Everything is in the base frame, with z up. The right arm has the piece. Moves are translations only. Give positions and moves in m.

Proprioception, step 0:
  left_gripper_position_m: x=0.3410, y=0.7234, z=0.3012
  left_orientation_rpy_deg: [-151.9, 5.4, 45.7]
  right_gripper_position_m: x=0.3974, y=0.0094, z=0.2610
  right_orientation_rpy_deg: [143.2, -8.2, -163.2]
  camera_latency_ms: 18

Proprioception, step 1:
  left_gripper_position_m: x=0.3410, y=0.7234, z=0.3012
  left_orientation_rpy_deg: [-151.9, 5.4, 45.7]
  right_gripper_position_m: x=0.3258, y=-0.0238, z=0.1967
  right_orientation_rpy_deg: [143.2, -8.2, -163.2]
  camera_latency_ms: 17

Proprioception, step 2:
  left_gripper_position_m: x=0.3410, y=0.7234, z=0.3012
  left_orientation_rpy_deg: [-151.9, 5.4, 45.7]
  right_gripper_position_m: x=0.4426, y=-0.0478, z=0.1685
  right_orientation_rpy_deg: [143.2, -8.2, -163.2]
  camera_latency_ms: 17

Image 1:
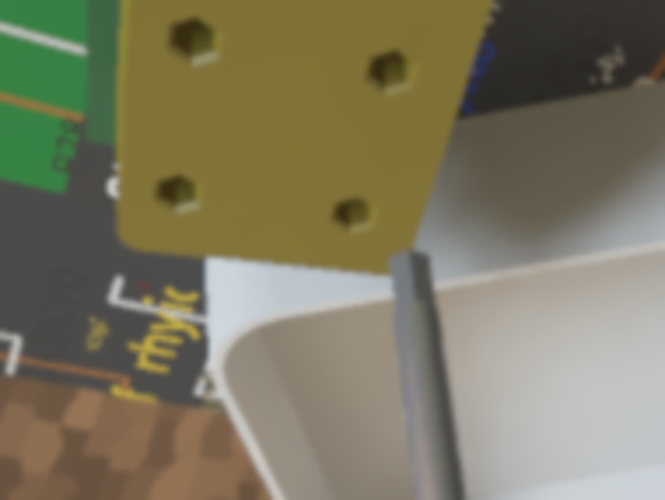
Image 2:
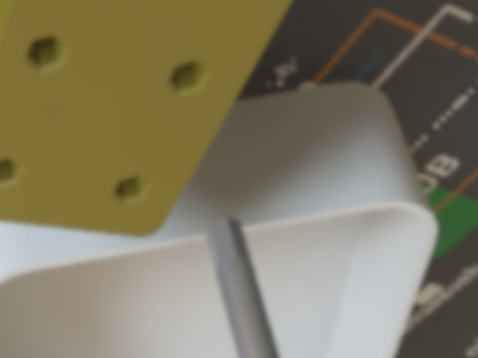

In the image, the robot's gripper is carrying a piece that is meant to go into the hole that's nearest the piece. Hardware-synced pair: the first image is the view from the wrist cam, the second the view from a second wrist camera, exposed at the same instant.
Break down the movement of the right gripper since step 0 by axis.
x=0.0452, y=-0.0572, z=-0.0925
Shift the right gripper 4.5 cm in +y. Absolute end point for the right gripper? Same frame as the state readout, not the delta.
x=0.4426, y=-0.0028, z=0.1685
